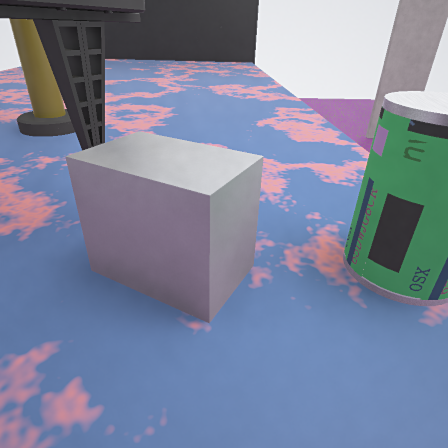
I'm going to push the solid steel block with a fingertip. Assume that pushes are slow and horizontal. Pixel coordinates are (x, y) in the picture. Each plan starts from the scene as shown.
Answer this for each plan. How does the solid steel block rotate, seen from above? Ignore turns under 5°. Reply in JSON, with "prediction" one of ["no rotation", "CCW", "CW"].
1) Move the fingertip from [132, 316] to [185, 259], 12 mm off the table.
{"prediction": "CCW"}
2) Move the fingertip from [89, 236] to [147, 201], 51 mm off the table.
{"prediction": "CW"}
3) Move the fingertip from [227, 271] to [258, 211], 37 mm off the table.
{"prediction": "CCW"}
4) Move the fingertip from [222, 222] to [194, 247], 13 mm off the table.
{"prediction": "CW"}
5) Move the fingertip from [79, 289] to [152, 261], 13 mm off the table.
{"prediction": "no rotation"}
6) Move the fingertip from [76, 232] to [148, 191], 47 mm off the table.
{"prediction": "CW"}
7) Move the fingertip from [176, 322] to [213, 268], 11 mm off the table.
{"prediction": "CCW"}
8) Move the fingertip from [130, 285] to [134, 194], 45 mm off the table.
{"prediction": "CW"}
